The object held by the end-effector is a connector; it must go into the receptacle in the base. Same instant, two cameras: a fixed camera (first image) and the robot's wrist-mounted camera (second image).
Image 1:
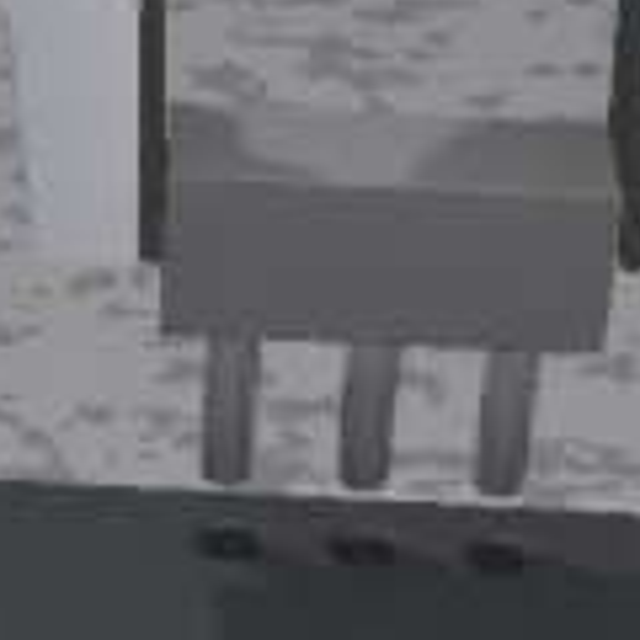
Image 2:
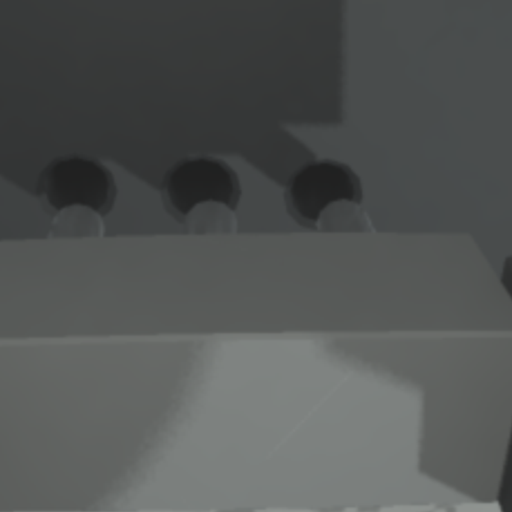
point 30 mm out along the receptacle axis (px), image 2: (215, 374)
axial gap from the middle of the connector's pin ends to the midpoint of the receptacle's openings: 7.0 mm
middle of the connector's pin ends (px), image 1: (361, 477)
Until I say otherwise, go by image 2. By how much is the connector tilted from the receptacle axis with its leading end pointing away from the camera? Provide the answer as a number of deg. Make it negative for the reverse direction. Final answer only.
5
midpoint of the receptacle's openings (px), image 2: (200, 192)
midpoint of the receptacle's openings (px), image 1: (364, 546)
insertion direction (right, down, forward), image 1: [-0.04, 0.88, 0.48]
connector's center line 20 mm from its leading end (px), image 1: (380, 279)
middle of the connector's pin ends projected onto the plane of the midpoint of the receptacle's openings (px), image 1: (357, 546)
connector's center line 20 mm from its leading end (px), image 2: (217, 330)
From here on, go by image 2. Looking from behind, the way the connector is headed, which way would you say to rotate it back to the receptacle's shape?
Clockwise.
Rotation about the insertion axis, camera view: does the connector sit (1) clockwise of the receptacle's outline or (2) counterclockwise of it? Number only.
2
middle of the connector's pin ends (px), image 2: (210, 224)
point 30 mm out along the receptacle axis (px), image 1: (384, 238)
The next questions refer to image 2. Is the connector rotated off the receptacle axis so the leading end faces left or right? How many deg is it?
1° right
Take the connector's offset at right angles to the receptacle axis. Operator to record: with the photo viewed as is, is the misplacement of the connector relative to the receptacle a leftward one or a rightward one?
Rightward
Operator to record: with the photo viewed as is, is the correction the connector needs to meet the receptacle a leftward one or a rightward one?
Leftward
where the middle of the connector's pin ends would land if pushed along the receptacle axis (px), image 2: (207, 192)
